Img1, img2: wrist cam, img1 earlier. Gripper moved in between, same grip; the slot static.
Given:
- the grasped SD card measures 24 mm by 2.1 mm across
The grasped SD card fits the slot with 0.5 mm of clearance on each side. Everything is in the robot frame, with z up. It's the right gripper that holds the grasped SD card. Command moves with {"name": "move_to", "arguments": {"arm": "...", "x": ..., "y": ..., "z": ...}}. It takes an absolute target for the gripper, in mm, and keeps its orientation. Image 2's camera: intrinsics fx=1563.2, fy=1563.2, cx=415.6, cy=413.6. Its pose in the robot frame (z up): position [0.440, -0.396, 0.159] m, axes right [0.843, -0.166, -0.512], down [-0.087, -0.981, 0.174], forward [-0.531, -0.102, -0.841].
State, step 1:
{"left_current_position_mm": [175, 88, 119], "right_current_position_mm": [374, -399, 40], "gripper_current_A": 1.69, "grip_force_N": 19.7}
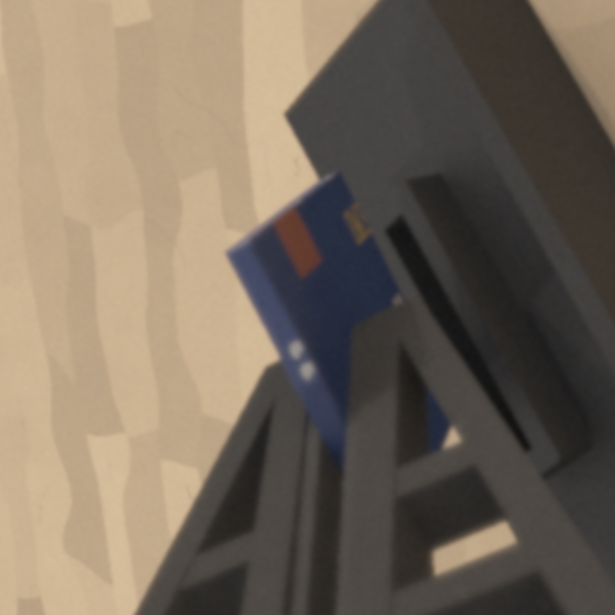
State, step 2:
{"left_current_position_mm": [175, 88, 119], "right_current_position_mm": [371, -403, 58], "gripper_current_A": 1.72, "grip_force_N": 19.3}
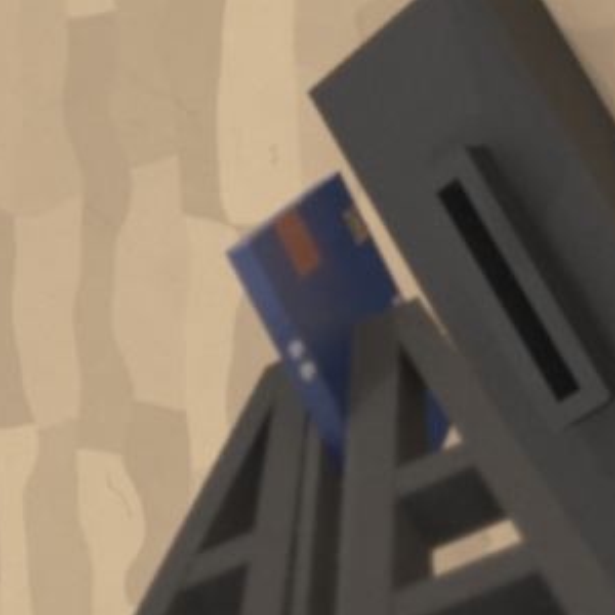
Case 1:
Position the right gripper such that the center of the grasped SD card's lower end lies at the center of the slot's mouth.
{"name": "move_to", "arguments": {"arm": "right", "x": 372, "y": -405, "z": 37}}
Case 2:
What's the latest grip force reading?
19.3 N
